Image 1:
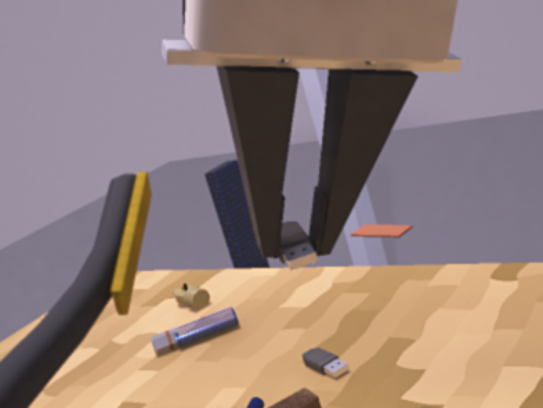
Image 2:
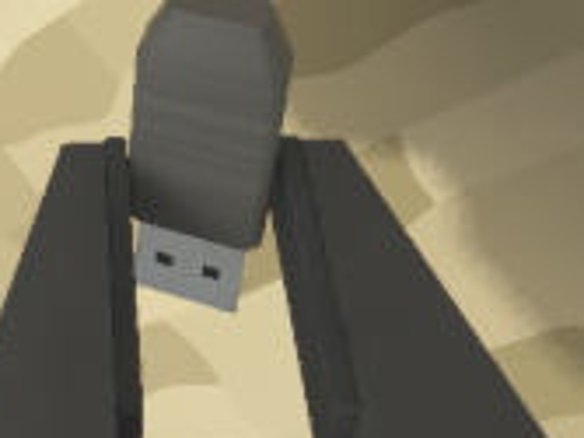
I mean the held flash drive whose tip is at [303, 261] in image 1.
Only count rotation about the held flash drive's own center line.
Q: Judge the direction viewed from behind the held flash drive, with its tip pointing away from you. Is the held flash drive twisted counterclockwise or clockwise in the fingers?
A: Clockwise
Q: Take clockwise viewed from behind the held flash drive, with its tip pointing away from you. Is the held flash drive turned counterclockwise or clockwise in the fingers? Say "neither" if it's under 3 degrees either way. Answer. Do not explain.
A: Clockwise
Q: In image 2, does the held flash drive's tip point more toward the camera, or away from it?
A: Away
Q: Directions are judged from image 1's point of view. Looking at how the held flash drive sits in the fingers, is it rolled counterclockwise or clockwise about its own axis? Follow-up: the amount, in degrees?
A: Counterclockwise, 19 degrees
